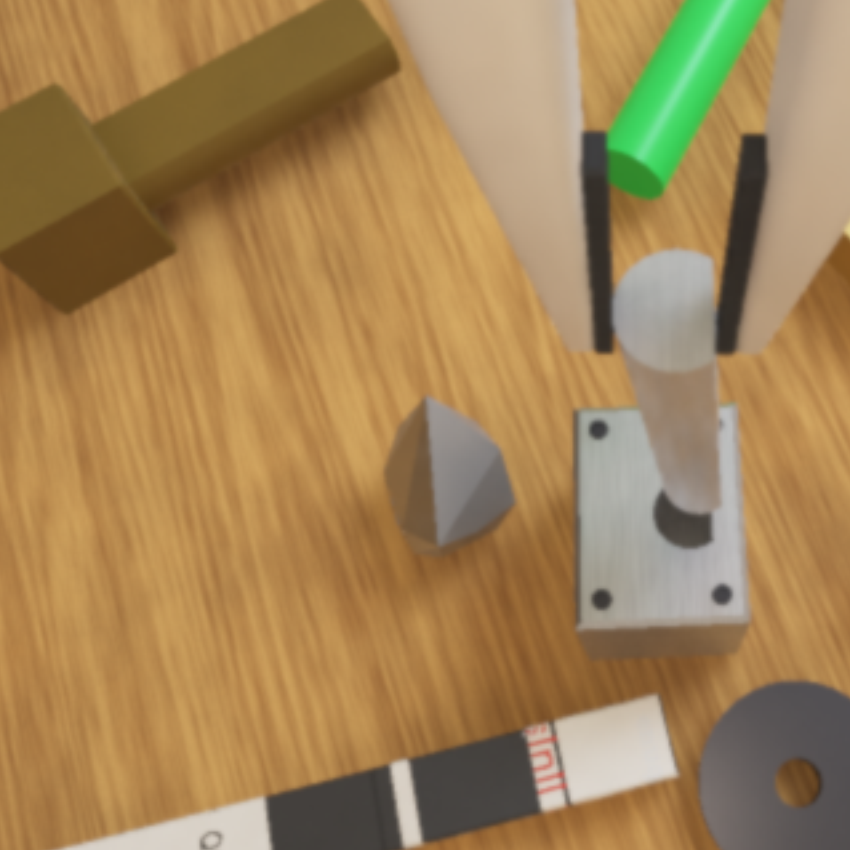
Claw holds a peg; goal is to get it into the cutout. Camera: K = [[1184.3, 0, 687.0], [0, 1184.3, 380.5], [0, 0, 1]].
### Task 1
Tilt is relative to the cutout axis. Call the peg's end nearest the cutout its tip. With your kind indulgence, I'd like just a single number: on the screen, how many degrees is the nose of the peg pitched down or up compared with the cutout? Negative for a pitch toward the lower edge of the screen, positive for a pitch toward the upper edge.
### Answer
+5°

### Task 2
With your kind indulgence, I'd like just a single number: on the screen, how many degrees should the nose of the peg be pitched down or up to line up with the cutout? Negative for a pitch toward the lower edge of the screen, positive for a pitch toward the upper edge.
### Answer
-5°

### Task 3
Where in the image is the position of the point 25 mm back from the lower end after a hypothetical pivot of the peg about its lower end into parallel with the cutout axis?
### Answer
(703, 435)

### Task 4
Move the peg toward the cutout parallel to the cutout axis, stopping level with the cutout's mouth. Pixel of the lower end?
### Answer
(696, 506)

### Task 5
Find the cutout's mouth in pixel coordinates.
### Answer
(689, 512)

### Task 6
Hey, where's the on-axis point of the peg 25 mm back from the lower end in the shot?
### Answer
(695, 446)

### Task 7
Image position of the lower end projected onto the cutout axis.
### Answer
(692, 481)

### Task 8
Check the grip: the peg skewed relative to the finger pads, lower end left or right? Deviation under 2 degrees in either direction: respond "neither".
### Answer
Right

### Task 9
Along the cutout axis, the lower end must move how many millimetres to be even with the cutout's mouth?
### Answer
Hard to tell when looking along the axis: roughly 7 to 32 mm. A side view would help.

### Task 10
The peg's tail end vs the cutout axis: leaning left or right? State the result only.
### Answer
Left

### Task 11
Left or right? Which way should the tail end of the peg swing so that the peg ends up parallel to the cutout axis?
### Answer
Right

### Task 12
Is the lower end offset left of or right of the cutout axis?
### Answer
Right

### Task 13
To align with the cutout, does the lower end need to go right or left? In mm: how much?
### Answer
1.4 mm left

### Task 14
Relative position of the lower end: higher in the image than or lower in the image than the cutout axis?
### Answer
Higher

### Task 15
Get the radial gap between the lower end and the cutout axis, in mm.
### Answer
1.8
